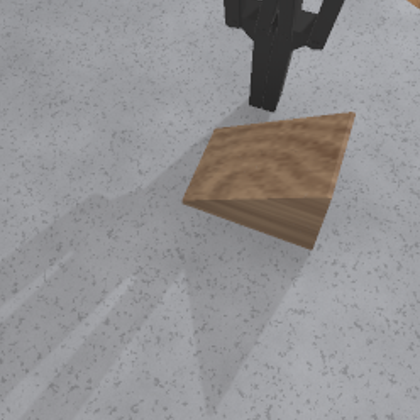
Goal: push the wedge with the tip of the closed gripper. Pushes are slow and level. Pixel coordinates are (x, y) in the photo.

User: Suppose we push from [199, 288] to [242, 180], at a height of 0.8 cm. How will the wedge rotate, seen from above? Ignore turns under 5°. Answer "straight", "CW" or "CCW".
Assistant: CW
